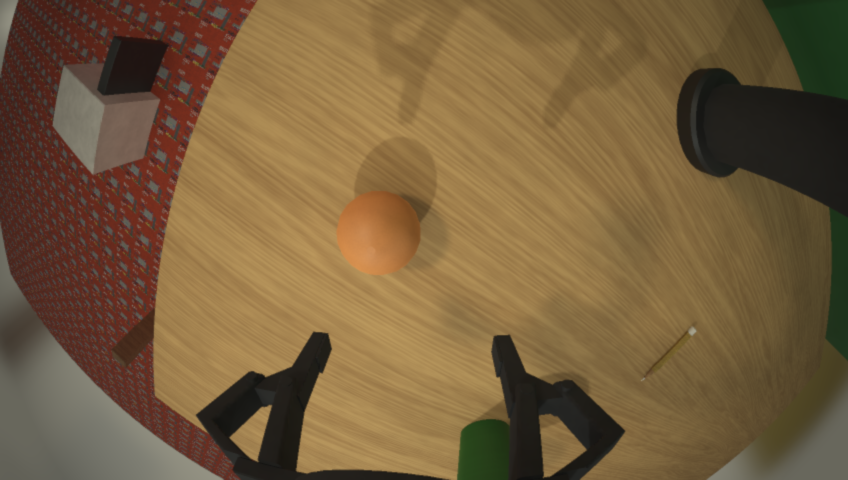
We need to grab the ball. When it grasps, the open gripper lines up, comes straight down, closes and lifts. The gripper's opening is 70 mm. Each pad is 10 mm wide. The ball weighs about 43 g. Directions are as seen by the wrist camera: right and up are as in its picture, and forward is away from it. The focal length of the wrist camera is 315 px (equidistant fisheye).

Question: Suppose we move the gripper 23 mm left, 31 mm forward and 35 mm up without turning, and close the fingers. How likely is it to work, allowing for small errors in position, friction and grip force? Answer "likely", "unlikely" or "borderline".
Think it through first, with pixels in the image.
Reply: Open fingertips: [303, 257] and [435, 258]
Their height above the table: 61 mm
Way in: clear.
Between the pads: nothing. They close 9 mm short of it.
Answer: unlikely
